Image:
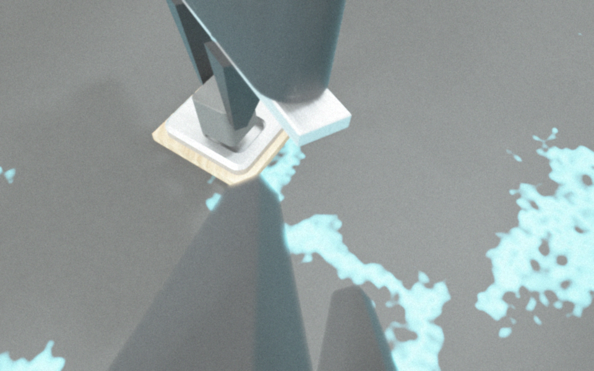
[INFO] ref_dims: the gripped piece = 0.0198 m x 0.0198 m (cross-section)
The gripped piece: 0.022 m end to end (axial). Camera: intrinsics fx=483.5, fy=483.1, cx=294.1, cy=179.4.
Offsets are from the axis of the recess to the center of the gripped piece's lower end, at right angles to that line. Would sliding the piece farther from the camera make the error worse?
No
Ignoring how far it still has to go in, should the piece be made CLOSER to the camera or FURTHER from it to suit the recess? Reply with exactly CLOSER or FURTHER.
FURTHER
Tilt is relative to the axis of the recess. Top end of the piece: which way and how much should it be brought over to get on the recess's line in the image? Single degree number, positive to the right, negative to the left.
5°
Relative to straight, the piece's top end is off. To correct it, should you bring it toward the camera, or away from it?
toward
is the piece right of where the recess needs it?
no
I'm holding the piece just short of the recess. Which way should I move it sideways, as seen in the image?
Right.
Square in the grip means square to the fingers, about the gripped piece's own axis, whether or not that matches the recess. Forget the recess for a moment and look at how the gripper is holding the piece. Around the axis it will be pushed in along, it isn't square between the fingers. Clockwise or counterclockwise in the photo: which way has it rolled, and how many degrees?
counterclockwise, 25 degrees
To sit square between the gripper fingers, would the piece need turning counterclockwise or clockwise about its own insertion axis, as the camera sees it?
Clockwise
